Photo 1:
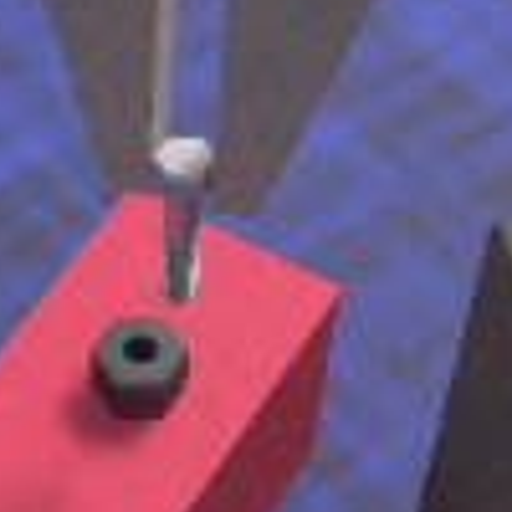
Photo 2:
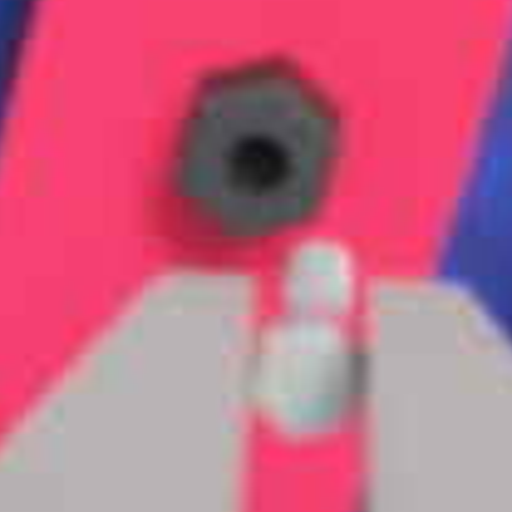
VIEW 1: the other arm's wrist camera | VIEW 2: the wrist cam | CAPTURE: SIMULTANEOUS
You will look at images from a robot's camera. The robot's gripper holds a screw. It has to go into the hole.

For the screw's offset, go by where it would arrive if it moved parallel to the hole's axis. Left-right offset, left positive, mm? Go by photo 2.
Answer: -3 mm

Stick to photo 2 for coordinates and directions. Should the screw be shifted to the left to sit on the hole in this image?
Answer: Yes

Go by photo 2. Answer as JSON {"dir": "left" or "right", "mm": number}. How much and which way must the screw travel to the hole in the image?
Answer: {"dir": "left", "mm": 3}

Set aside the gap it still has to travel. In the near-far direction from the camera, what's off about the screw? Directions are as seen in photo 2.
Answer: It's too far from the camera.

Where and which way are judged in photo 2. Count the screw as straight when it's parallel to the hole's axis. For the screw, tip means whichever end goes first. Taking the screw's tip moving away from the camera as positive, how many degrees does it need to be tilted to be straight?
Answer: -3°

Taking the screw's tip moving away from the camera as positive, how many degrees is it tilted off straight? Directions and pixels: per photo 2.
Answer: 3°
